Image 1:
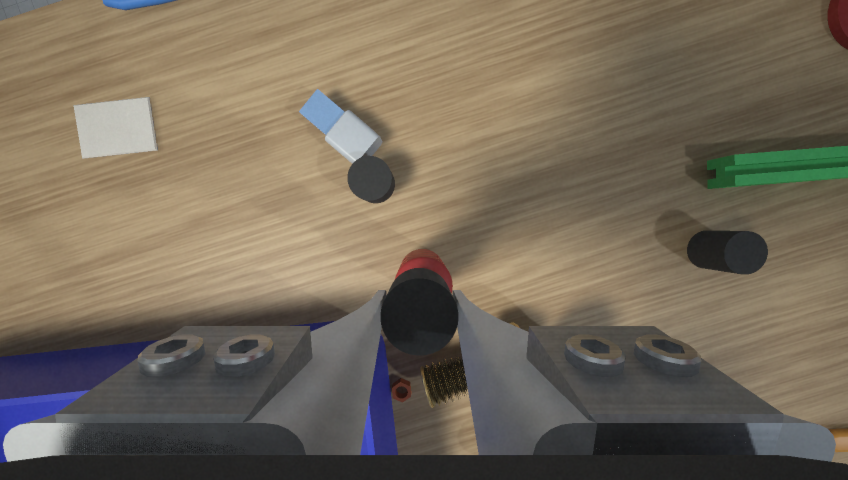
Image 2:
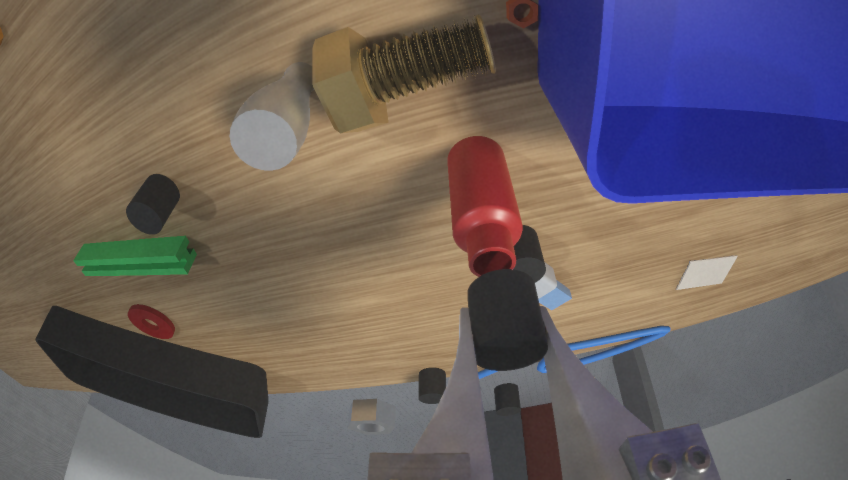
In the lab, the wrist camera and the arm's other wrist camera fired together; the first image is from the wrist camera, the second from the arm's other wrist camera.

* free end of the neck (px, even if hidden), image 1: (423, 293)
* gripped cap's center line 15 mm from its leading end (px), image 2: (507, 334)
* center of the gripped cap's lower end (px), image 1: (419, 298)
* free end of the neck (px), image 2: (492, 264)
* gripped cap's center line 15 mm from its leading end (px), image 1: (419, 311)
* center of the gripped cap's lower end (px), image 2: (501, 290)
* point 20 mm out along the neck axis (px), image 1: (425, 308)

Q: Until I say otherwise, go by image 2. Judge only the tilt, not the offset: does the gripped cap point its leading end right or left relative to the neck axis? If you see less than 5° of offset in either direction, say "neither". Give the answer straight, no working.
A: neither
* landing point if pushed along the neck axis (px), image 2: (497, 265)
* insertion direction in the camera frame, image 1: [0.00, -0.06, 1.00]
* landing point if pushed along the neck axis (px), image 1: (419, 292)

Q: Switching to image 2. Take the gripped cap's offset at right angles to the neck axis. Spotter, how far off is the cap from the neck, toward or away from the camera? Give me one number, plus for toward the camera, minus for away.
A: -0.9 mm

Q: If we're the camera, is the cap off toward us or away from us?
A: away from us
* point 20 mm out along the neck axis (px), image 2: (500, 318)
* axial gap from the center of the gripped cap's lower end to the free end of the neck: 9.8 mm
